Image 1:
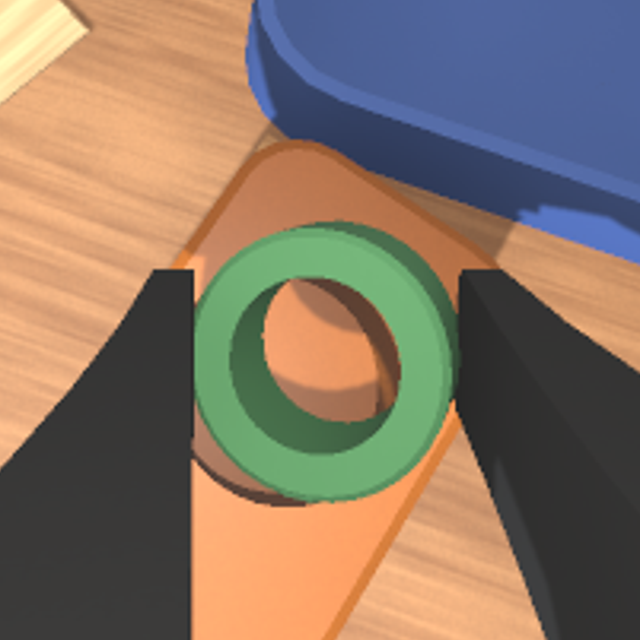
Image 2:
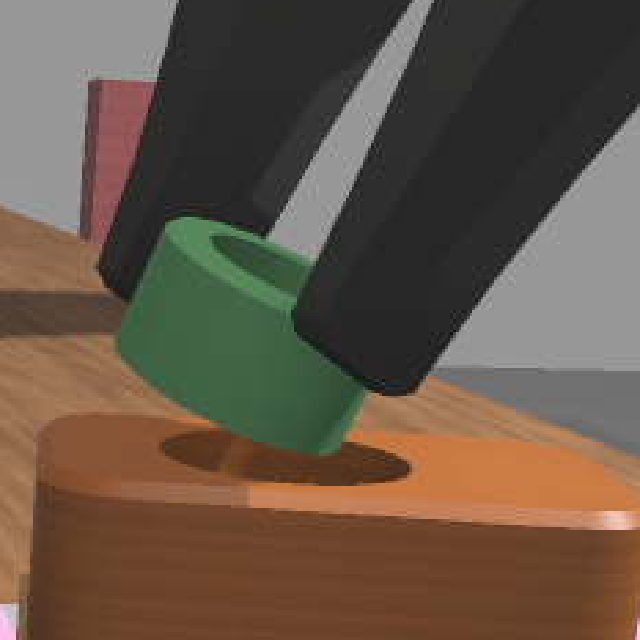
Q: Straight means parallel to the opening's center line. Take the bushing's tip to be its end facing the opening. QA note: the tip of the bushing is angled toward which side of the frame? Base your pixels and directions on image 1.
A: Right

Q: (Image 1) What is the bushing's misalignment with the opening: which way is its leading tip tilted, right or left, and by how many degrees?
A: Right, 18 degrees

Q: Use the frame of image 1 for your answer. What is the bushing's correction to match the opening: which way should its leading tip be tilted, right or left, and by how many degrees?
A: Left, 18 degrees

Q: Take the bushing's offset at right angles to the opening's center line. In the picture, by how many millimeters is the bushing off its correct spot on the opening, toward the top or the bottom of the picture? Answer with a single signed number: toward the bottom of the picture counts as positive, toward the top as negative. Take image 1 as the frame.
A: -4.5 mm

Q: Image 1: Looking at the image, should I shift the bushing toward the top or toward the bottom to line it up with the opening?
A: Shift it toward the bottom of the image.

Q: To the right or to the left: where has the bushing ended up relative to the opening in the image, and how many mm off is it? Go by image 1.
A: To the right, 6.3 mm

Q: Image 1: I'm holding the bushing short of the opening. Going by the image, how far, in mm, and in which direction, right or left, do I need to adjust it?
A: 6.3 mm, left

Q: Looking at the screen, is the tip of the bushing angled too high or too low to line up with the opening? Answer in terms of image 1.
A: Too high

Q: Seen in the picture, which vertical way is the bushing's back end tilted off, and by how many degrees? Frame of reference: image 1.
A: Down, 11°
